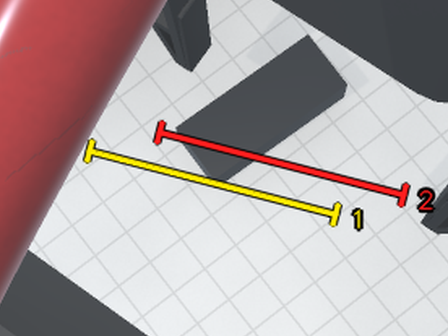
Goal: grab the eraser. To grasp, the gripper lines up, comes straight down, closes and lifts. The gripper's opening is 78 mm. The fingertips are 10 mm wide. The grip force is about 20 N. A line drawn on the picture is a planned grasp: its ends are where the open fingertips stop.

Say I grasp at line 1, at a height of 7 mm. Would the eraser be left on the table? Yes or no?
Yes
